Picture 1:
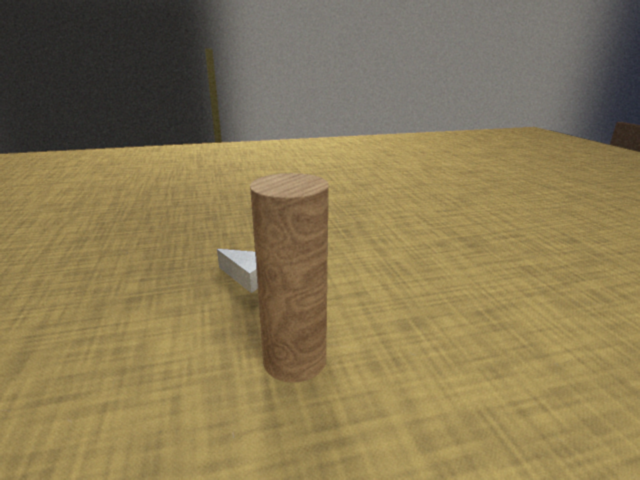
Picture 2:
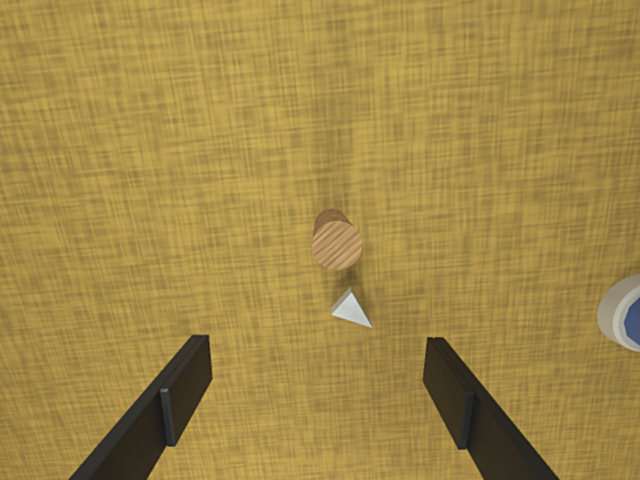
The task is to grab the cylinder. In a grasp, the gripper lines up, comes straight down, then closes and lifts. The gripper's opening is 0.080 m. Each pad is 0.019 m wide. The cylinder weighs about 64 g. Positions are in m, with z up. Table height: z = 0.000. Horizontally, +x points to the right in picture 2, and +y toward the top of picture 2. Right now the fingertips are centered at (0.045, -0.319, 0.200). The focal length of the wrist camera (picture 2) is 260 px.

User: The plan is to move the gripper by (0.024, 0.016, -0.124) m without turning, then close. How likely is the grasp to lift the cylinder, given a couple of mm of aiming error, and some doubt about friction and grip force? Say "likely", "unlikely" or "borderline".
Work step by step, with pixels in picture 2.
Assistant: Open fingertips: (299, 243) and (396, 244)
Their height above the table: 0.076 m
Way in: clear.
The fingers overlap it by 0.028 m from their tips.
Width at the pads: 0.038 m
Once gripped, the pads press on it head-on.
Weight: about 64 g
Center of mass: (333, 232), 0.005 m horizontally from the middle of where it's gripped
The pads can hold that.
Answer: likely

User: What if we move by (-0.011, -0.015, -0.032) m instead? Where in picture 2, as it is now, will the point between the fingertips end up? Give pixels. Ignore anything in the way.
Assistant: (297, 343)

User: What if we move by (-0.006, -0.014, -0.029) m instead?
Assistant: (307, 344)

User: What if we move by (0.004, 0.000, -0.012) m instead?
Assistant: (328, 339)
